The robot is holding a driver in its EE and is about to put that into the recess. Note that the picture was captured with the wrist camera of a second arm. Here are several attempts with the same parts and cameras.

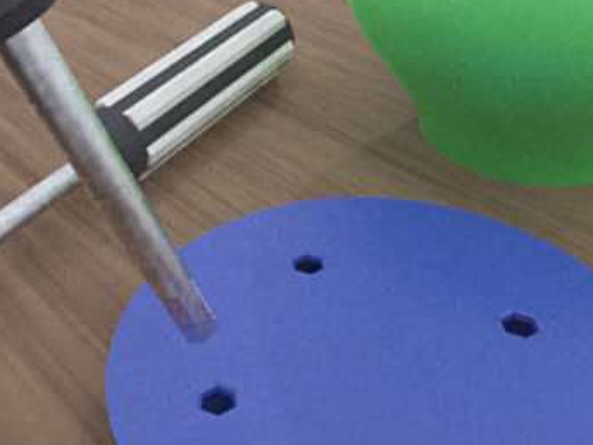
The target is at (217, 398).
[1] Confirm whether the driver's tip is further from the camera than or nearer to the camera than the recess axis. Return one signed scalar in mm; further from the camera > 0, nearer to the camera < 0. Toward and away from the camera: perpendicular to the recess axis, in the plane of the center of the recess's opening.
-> 0.4
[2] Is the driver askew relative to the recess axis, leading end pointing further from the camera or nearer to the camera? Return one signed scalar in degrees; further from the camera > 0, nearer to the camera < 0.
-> -2
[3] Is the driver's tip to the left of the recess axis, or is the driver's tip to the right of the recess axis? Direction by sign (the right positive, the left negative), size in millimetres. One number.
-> -1.5
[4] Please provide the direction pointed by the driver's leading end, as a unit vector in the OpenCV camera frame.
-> [0.44, 0.68, 0.59]

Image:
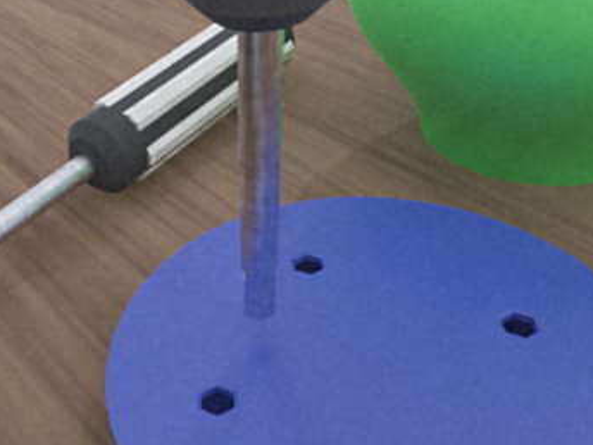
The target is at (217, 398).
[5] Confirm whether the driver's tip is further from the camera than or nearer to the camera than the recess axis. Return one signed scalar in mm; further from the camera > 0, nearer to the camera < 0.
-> 14.4
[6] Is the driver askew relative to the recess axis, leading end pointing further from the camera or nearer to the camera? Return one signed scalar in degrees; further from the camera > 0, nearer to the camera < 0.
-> 0
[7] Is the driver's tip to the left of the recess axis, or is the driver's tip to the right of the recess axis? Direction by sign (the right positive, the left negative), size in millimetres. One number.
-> 7.4
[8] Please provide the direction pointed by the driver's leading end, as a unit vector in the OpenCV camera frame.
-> [0.09, 0.73, 0.68]

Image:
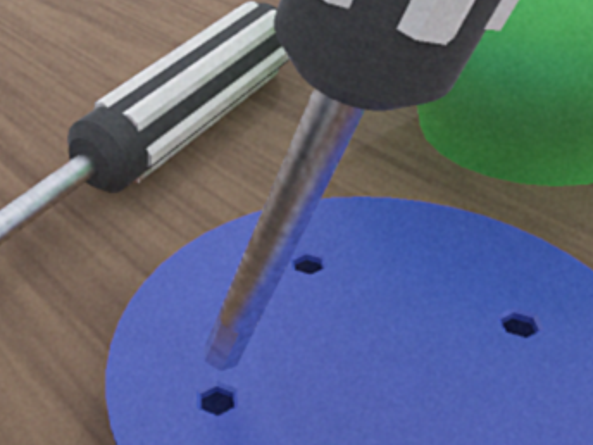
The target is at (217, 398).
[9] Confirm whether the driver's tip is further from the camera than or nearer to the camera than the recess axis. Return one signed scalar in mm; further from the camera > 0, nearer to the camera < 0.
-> 1.3
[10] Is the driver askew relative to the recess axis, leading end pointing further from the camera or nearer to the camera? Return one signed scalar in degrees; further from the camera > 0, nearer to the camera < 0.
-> 7
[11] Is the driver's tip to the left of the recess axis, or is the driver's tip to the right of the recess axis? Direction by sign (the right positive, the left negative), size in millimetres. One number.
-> 0.9
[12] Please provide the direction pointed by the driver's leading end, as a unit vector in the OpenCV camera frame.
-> [-0.20, 0.64, 0.74]

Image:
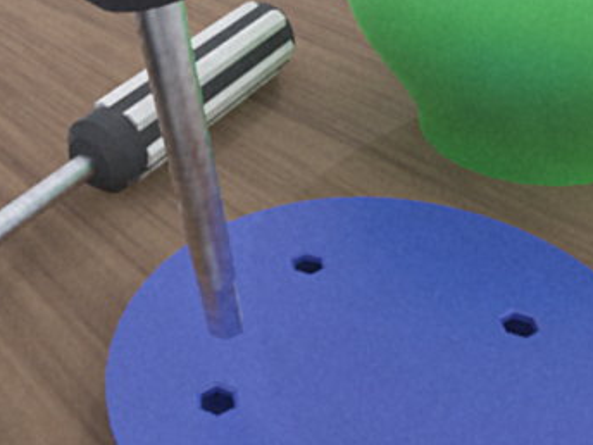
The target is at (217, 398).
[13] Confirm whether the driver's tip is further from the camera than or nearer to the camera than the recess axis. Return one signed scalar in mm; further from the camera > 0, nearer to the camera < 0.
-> 3.4
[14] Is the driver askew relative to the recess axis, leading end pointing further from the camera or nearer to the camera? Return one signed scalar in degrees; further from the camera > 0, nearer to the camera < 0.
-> -4
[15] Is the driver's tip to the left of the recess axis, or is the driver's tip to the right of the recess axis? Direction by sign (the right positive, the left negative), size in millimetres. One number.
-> 2.2
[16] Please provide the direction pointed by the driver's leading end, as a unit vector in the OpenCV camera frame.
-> [0.22, 0.76, 0.61]

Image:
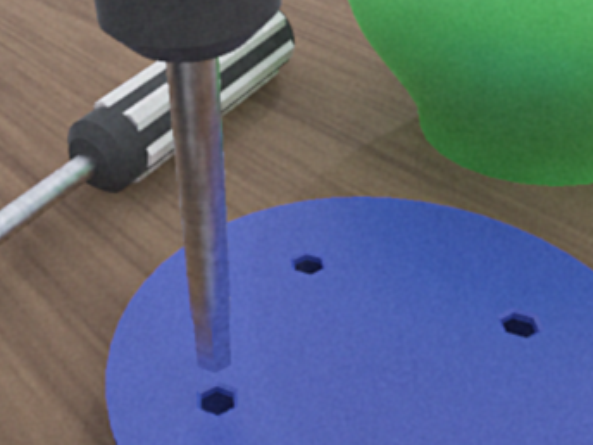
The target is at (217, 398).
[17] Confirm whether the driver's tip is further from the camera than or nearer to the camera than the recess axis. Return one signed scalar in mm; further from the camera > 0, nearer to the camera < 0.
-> 0.0
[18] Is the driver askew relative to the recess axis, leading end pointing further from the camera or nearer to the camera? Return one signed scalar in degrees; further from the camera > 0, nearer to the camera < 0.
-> 0
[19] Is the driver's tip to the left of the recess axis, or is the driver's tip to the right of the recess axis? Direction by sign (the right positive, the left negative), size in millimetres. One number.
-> 0.0
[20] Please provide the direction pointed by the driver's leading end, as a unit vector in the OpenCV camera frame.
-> [0.11, 0.73, 0.67]

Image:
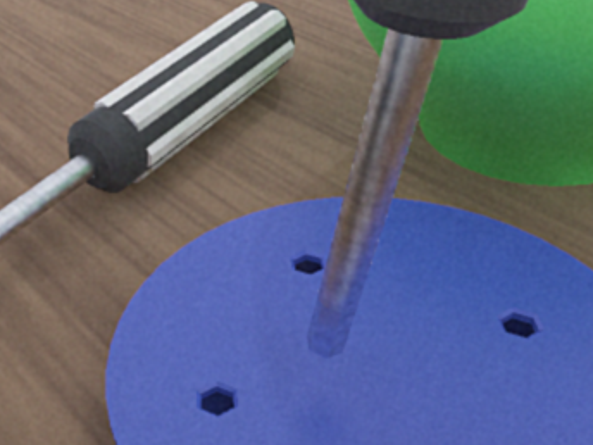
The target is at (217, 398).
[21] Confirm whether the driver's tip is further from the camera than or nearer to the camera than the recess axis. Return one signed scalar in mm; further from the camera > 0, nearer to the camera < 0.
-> 3.2
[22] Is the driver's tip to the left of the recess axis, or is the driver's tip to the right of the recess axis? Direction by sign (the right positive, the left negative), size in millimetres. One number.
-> 16.4
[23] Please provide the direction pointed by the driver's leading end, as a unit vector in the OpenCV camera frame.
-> [-0.04, 0.73, 0.68]

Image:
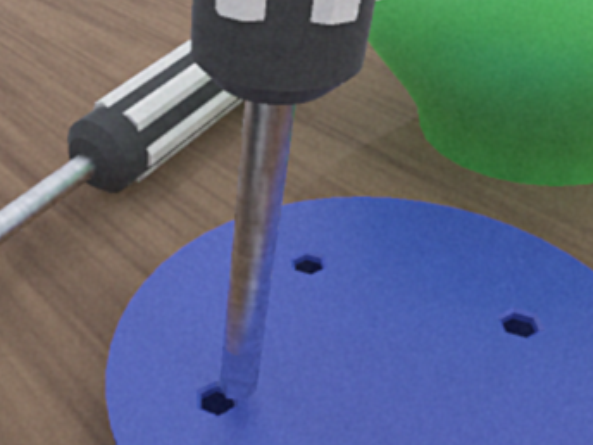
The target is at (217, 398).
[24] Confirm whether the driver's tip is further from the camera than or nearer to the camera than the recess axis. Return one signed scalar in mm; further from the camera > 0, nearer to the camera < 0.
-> -0.3
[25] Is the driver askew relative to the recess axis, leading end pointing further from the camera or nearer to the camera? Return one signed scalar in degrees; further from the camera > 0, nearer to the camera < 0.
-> -3
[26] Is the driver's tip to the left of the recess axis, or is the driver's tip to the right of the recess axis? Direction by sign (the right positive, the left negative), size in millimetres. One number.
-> 3.3
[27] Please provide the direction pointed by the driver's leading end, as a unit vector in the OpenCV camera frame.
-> [0.00, 0.76, 0.64]

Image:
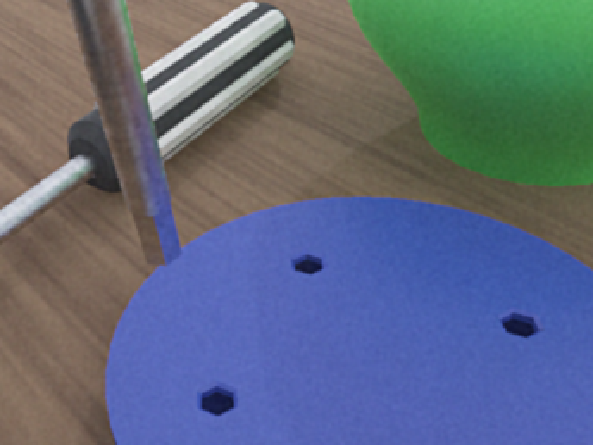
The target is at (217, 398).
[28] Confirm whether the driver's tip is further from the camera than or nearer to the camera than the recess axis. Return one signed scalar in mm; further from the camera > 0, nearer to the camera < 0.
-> 4.0
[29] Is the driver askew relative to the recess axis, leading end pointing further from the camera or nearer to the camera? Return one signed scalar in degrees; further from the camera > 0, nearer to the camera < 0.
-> 7
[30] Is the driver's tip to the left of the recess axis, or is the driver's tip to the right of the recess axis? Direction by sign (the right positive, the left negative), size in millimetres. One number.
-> -5.9
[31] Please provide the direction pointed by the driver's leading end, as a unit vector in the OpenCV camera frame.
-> [0.19, 0.64, 0.75]
